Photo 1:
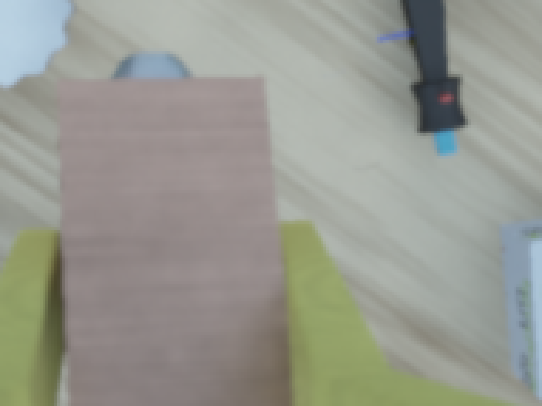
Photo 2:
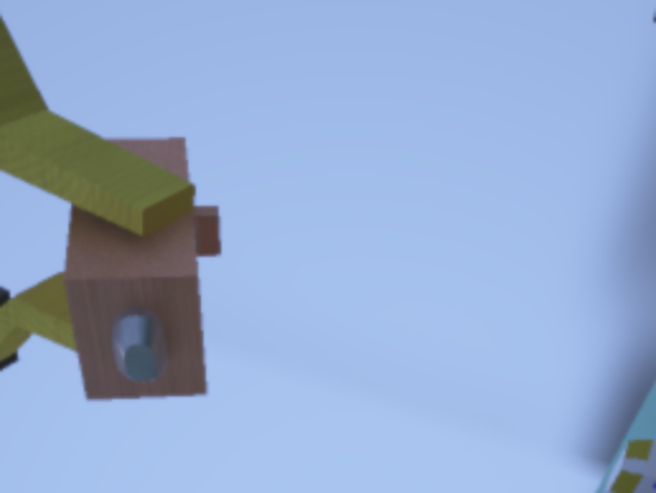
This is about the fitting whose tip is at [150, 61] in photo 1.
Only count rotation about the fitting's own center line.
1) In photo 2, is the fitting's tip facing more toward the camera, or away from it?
toward
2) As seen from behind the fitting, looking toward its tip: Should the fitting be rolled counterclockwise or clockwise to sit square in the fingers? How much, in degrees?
counterclockwise, 6°
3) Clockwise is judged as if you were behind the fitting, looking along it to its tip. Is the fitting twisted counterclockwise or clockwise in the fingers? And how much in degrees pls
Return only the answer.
clockwise, 6°
